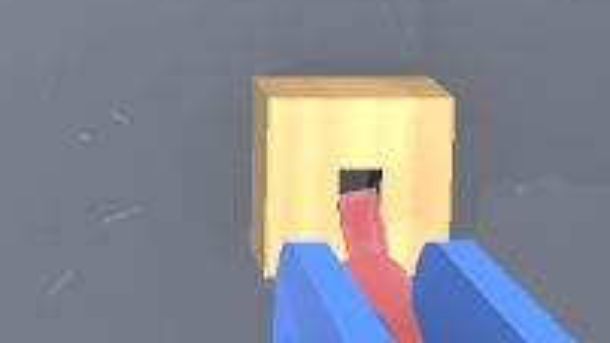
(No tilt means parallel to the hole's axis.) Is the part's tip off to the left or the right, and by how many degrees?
The right, 9°
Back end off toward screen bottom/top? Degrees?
Toward screen bottom, 4°
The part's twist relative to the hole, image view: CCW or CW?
CCW
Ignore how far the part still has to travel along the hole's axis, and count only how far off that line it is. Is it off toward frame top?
No
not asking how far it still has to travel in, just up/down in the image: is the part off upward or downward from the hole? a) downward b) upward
a
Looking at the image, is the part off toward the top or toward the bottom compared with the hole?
It's off toward the bottom of the image.
